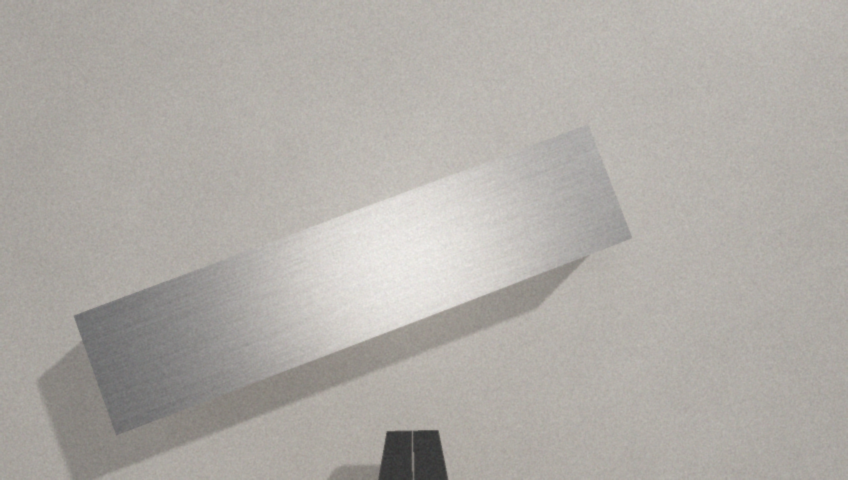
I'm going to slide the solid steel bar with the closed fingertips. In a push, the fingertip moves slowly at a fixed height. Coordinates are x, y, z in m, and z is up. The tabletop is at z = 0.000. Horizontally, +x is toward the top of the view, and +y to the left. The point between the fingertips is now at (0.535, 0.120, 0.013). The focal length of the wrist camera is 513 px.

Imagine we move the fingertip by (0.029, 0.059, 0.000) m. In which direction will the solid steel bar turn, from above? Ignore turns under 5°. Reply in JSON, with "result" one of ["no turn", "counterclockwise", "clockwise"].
{"result": "clockwise"}
